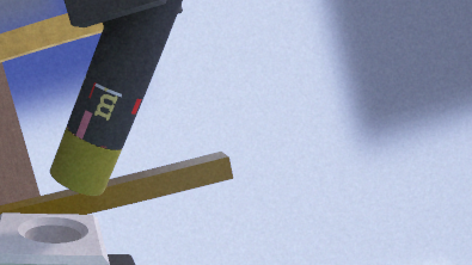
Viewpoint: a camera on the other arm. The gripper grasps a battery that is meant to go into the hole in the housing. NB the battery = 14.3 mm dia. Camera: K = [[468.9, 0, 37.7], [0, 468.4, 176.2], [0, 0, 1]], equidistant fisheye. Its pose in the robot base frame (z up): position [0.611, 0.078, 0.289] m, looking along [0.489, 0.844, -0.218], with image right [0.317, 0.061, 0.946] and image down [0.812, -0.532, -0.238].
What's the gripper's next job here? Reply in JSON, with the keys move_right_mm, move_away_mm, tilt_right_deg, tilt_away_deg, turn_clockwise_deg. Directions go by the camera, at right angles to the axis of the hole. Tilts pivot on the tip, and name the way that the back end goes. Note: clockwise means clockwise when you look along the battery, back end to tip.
{"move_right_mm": -5.4, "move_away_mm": 1.2, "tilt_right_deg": -19, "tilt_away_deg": 7, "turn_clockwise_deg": 0}
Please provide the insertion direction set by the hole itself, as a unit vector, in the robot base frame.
[0.91, -0.29, -0.30]
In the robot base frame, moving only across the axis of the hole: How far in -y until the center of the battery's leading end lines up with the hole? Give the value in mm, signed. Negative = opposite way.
-1
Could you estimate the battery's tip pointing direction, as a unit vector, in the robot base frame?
[0.79, -0.16, -0.59]
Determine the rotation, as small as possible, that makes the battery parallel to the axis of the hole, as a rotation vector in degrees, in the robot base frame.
[-7, -18, -5]
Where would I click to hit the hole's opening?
(53, 229)
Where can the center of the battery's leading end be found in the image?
(76, 181)
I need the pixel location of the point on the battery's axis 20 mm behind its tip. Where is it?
(106, 106)
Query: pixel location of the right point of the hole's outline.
(81, 230)
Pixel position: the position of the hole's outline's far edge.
(54, 219)
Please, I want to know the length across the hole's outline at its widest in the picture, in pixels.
57
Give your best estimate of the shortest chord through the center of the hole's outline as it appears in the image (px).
21
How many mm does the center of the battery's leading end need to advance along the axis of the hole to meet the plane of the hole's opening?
13 mm
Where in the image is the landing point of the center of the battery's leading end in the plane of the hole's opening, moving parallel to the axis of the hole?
(74, 231)
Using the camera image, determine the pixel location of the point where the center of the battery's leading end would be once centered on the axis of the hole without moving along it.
(54, 179)
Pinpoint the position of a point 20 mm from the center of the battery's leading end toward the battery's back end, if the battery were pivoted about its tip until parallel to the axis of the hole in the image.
(79, 99)
